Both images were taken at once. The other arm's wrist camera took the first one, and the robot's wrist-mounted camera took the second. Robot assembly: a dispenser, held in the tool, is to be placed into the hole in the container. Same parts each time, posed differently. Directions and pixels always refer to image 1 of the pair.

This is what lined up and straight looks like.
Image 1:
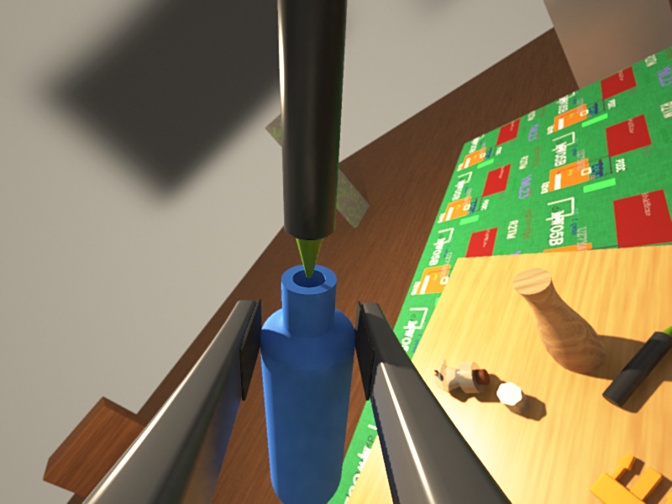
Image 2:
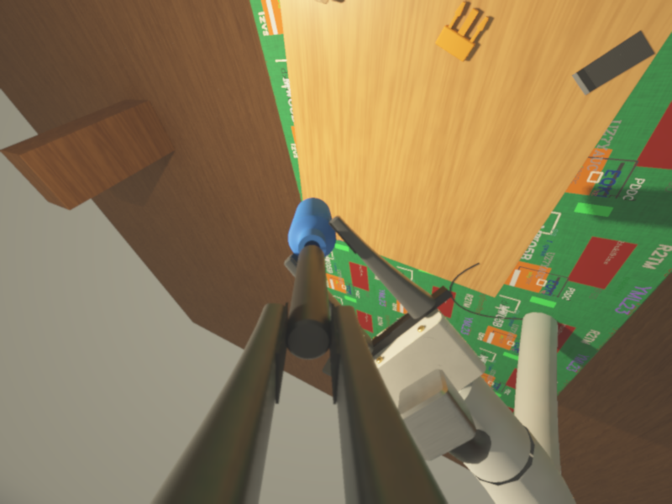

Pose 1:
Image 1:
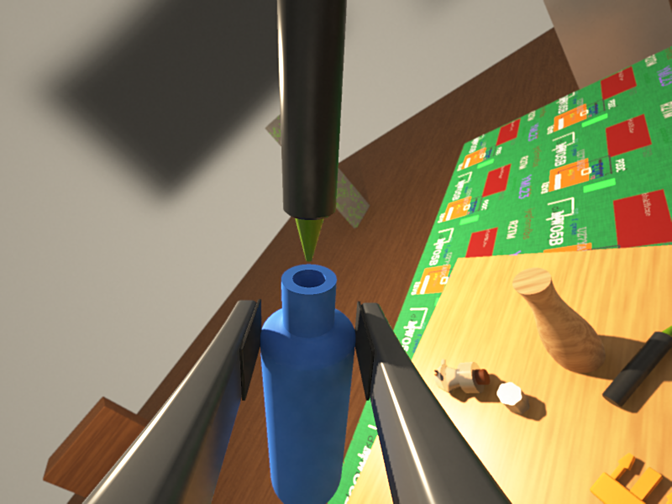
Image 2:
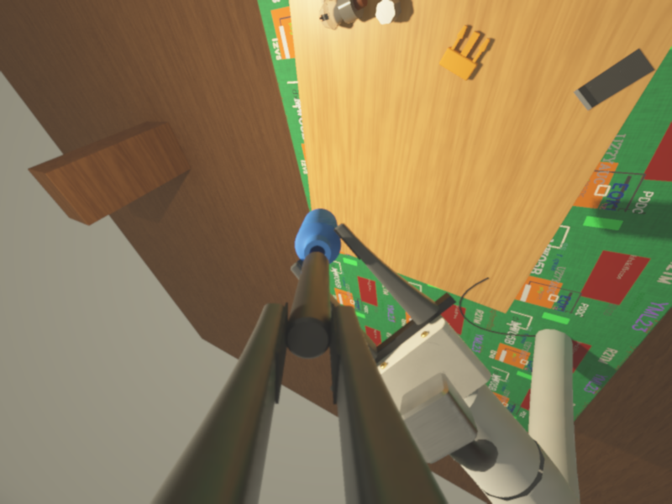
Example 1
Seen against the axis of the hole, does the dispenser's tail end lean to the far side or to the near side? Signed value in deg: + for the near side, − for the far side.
0

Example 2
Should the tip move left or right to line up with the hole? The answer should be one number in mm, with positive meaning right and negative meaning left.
0.1

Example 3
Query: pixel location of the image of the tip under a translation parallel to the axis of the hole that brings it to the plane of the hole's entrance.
(308, 278)

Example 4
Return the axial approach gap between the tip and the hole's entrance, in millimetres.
6.4 mm

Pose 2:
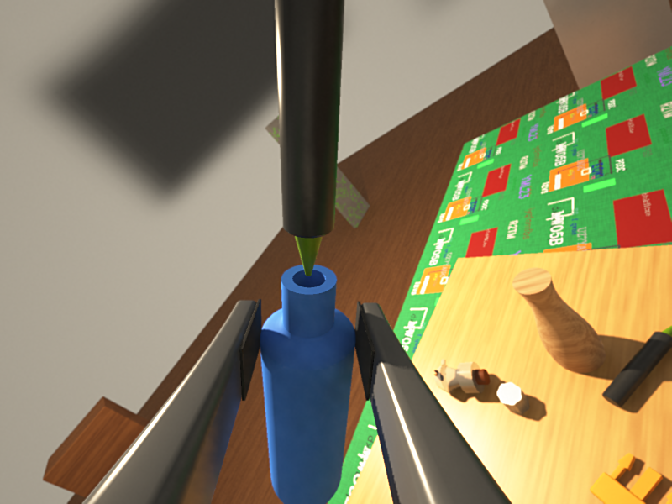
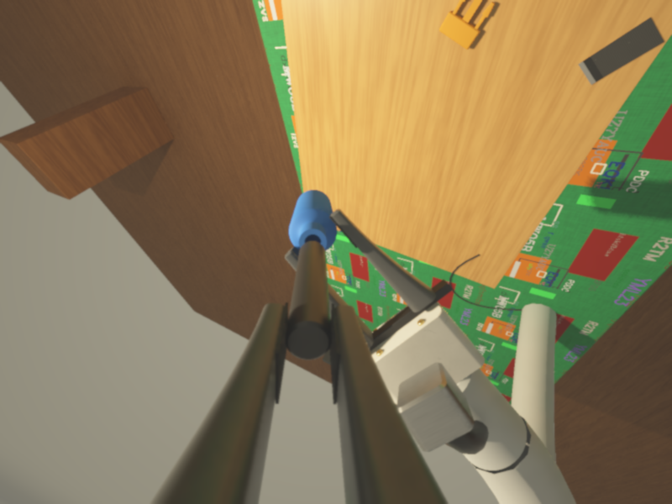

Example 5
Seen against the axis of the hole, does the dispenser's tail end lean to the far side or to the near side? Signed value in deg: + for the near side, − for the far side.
0

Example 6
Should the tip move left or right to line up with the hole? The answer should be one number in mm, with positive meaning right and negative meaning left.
0.2

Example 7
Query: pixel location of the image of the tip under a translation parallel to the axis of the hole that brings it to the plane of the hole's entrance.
(308, 278)

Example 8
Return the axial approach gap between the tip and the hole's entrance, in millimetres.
1.4 mm
